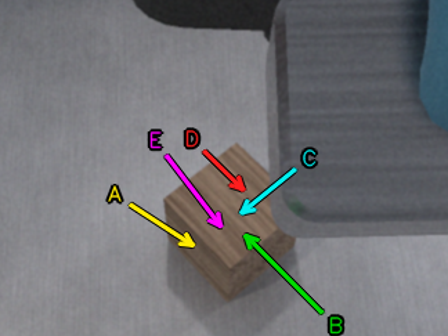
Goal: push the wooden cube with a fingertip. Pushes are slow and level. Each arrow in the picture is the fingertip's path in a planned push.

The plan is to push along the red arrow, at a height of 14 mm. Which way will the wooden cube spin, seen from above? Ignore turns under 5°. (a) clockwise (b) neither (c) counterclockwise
a
